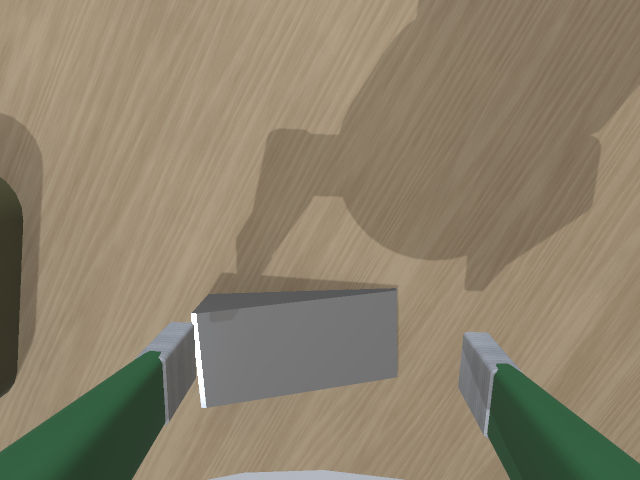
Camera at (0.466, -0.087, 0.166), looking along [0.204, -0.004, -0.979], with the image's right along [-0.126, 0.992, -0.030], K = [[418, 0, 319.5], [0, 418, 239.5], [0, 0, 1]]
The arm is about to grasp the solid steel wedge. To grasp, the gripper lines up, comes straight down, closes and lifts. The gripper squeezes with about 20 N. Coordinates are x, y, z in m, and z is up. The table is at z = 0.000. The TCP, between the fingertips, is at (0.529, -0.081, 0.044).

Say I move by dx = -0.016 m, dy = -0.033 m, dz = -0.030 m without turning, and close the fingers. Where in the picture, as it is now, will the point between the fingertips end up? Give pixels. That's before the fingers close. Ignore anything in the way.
(246, 268)

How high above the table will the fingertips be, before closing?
0.014 m

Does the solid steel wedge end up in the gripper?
No.
